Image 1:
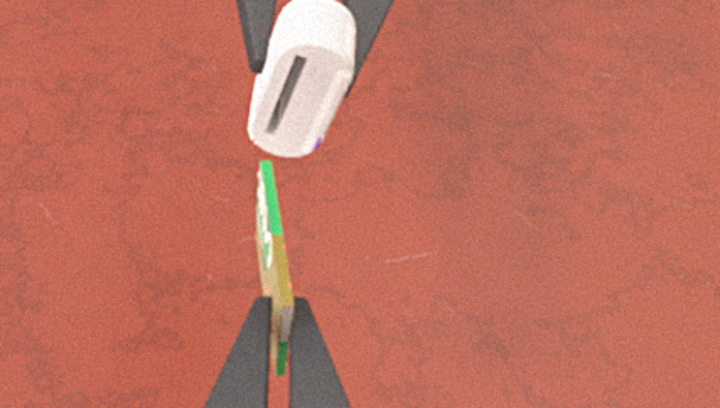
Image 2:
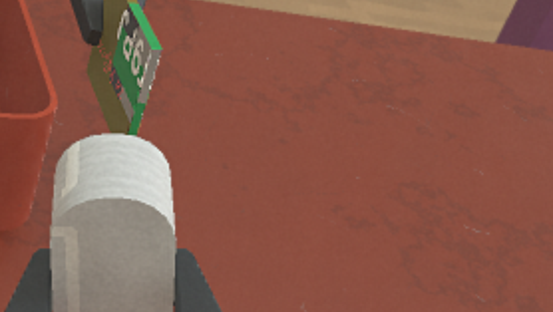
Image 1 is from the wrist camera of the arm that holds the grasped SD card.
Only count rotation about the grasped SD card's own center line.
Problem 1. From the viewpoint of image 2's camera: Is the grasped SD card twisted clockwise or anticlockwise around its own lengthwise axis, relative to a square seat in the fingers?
anticlockwise

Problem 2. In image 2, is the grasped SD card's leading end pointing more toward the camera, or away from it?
toward

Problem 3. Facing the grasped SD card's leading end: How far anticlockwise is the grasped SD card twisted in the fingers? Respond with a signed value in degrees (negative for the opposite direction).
2.2

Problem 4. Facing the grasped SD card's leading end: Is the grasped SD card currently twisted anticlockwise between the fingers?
yes
